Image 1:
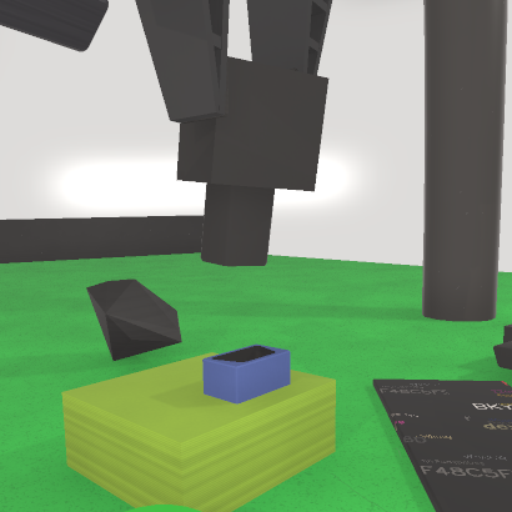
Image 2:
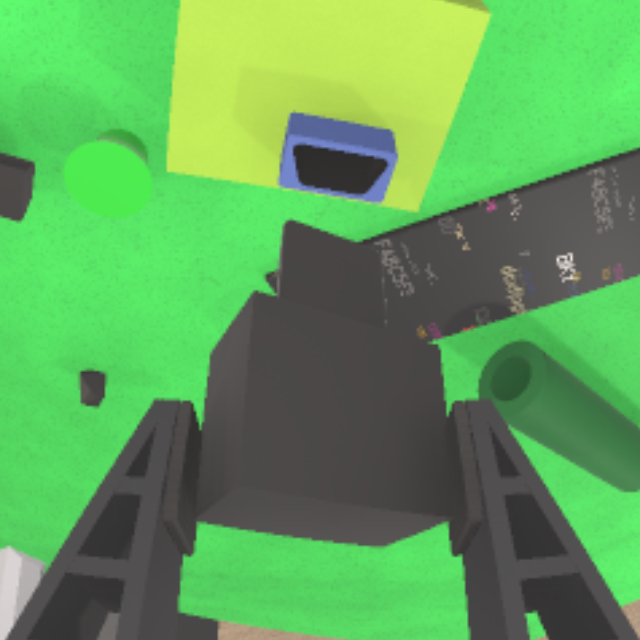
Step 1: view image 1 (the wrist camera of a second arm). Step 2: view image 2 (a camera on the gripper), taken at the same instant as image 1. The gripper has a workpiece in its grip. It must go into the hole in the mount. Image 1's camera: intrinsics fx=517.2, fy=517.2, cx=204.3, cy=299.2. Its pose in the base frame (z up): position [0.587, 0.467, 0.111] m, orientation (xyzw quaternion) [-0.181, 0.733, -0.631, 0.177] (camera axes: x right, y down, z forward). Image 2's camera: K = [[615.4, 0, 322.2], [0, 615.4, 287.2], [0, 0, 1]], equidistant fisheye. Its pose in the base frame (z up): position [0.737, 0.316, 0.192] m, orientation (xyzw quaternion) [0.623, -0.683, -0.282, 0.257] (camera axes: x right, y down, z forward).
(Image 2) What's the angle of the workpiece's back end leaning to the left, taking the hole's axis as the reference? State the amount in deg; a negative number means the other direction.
0.7

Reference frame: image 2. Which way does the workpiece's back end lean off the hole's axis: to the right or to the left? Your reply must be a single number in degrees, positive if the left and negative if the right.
0.7

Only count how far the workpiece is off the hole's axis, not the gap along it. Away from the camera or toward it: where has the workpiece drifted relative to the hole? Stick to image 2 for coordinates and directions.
Toward it

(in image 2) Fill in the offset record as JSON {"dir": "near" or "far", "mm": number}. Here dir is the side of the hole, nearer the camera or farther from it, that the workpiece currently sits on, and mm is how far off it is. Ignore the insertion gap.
{"dir": "near", "mm": 1}

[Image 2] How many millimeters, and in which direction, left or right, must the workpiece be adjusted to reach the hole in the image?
3 mm, right

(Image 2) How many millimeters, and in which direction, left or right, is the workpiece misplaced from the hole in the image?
3 mm, left

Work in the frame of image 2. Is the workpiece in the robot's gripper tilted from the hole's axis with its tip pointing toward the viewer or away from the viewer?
Toward

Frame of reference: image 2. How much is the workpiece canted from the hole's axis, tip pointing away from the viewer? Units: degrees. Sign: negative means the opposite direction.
-8.1

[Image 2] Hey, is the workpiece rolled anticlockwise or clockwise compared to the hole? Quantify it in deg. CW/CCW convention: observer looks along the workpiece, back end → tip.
Clockwise, 15.4 degrees
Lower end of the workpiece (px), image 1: (237,263)
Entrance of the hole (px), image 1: (247,354)
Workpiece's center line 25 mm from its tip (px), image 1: (245,180)
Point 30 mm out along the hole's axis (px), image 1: (245,260)
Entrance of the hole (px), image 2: (337,171)
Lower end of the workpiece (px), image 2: (324,249)
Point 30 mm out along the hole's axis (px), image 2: (340,254)
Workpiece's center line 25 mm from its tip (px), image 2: (323,357)
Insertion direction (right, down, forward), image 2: [0.00, -0.70, 0.71]
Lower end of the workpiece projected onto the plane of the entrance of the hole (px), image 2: (324,167)
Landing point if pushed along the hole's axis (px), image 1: (239,356)
